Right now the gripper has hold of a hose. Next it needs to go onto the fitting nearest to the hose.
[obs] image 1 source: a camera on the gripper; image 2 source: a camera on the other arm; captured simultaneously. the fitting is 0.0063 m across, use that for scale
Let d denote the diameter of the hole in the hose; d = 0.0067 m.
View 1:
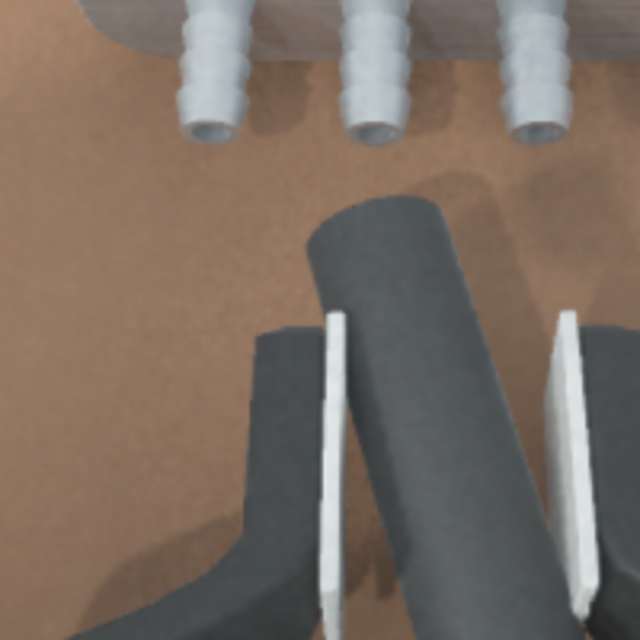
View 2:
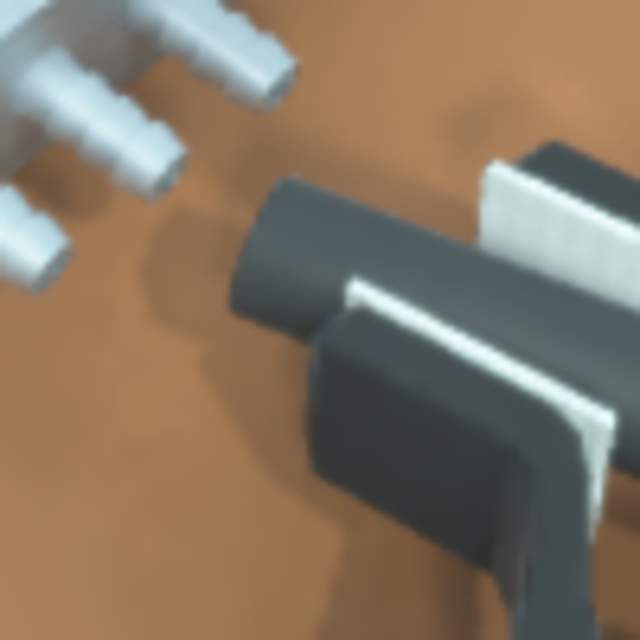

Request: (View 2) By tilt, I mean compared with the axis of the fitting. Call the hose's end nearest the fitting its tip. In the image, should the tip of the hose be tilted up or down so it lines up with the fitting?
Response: up
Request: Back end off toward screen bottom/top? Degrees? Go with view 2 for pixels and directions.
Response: Toward screen top, 15.4°
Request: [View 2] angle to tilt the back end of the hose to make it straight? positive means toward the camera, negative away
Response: +5.6°
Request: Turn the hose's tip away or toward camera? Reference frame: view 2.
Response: away
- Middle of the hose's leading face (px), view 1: [374, 231]
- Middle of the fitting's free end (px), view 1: [374, 134]
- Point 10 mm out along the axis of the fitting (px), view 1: [373, 244]
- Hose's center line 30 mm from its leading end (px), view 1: [481, 579]
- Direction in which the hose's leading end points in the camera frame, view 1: [-0.26, -0.75, 0.60]
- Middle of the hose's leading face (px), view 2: [257, 243]
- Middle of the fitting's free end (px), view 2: [168, 178]
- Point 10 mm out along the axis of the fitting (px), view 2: [268, 253]
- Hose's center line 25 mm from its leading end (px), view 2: [571, 368]
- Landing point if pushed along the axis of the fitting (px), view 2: [169, 177]
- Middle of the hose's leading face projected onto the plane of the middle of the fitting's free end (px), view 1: [374, 133]
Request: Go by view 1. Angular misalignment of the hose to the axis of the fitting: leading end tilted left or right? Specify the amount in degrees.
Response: Left, 15.3°
